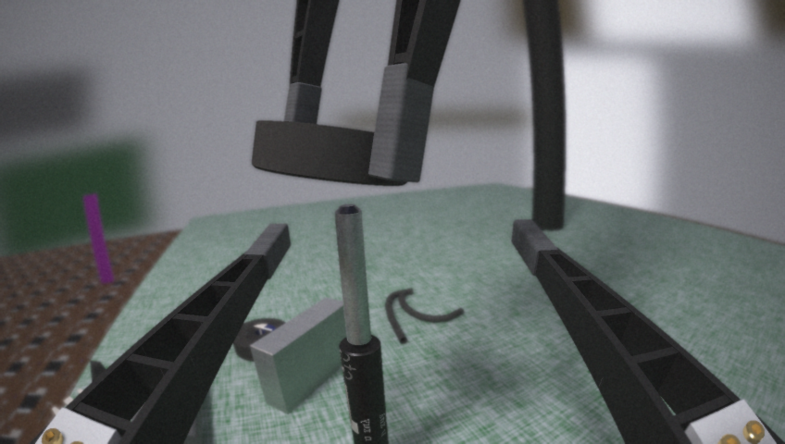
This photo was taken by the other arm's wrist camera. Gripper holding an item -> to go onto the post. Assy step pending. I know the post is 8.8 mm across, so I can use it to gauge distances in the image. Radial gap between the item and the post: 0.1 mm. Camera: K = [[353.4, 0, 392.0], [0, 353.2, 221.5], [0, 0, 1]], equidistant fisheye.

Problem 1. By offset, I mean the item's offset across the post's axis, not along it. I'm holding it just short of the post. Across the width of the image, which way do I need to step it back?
To the right.
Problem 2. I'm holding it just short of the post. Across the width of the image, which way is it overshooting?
To the left.
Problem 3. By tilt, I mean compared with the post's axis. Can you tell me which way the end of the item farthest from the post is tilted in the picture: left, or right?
Right
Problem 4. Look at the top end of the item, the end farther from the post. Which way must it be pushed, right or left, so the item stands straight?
Left
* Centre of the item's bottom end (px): (329, 173)
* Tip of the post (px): (347, 205)
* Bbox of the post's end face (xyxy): [340, 203, 355, 206]
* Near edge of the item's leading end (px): (327, 181)
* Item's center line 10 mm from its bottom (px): (333, 141)
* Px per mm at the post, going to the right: 3.2
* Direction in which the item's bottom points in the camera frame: [-0.15, 0.97, 0.19]
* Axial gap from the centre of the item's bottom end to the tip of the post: 10 mm
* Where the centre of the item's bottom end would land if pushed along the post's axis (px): (331, 207)
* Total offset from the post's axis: 5 mm
